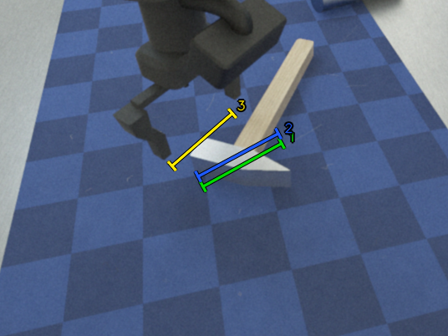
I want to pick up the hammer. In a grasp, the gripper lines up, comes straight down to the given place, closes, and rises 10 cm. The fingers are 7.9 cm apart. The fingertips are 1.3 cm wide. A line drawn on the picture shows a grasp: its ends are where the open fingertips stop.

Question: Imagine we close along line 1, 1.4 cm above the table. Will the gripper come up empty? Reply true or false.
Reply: false
